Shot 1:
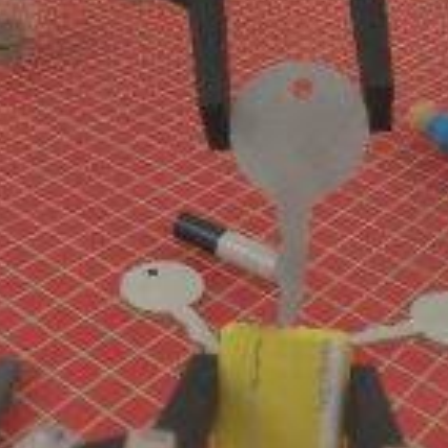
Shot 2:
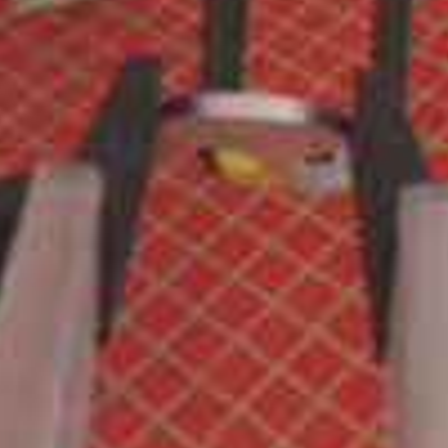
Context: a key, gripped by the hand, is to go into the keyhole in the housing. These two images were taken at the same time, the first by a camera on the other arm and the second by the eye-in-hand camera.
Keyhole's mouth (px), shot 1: (266, 325)
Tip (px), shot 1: (283, 324)
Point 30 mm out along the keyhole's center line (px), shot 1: (278, 176)
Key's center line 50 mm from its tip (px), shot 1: (303, 75)
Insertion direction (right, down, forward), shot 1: [-0.09, 1.00, 0.02]
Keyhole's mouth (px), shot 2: (314, 155)
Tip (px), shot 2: (293, 175)
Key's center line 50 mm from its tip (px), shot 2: (240, 109)
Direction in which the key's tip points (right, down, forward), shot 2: [0.17, 0.31, 0.93]
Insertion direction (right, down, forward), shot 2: [0.18, 0.21, 0.96]
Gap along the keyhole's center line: 0.3 mm
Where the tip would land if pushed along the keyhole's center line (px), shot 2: (293, 175)
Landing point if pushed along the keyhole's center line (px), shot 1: (283, 326)

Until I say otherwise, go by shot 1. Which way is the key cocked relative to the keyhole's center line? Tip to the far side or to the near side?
Far side

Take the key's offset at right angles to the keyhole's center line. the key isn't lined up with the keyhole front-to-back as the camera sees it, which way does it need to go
forward, toward the camera

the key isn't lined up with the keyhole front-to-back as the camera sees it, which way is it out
back, away from the camera

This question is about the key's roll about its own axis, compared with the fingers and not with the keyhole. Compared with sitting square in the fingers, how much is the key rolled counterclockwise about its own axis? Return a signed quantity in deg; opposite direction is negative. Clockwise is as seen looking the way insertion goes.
-2

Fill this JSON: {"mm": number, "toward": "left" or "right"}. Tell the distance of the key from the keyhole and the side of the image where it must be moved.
{"mm": 3.6, "toward": "left"}

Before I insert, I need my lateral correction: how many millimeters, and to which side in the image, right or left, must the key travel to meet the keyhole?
3.6 mm, left
